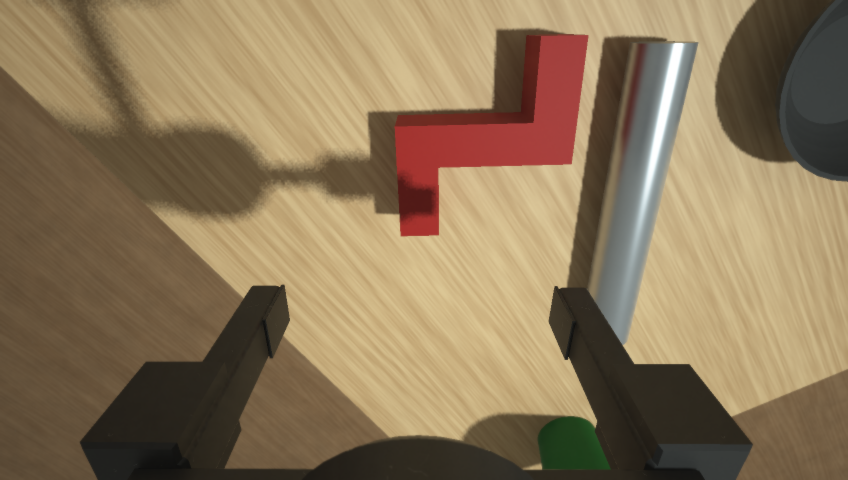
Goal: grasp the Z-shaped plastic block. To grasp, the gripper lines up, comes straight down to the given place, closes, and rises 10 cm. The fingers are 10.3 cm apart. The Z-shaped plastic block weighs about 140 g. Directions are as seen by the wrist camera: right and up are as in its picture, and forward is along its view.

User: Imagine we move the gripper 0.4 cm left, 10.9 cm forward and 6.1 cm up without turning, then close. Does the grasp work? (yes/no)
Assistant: yes
